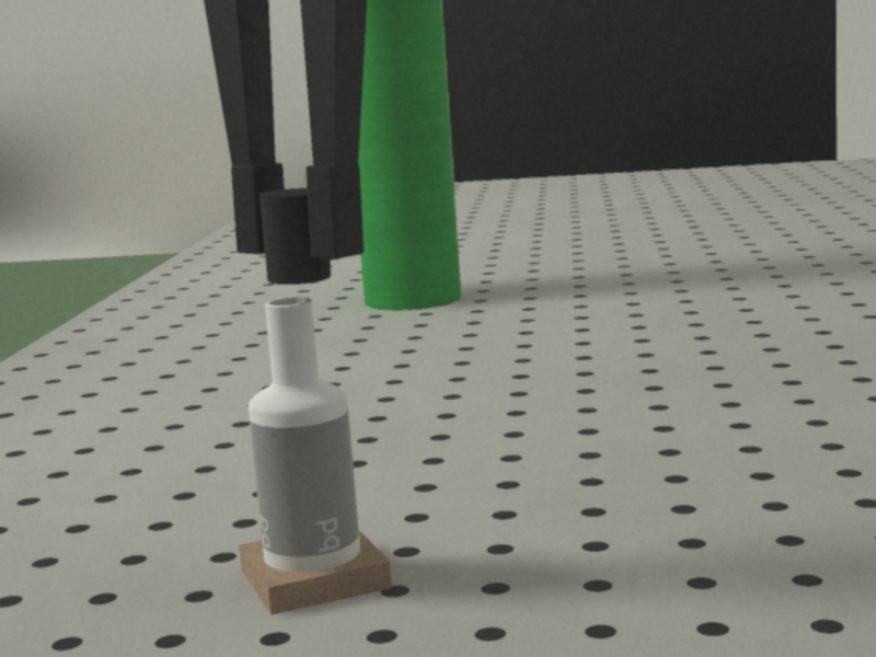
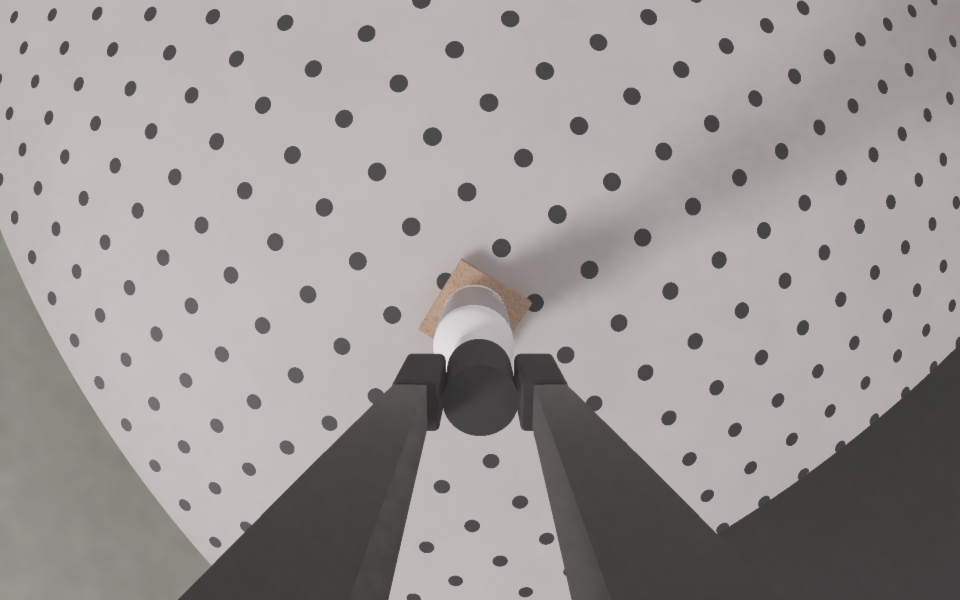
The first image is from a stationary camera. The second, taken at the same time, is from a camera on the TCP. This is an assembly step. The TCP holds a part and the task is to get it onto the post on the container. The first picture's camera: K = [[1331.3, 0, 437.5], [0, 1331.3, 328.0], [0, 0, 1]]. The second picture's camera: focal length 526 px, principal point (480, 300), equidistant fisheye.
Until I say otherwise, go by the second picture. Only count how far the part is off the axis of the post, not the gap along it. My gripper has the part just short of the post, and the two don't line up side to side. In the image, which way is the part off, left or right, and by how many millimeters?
Right, 2 mm

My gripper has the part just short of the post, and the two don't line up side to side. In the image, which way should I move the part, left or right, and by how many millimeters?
Left, 2 mm

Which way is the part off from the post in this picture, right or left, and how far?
Right, 2 mm

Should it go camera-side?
No.

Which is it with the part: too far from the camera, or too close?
Too close to the camera, 3 mm.
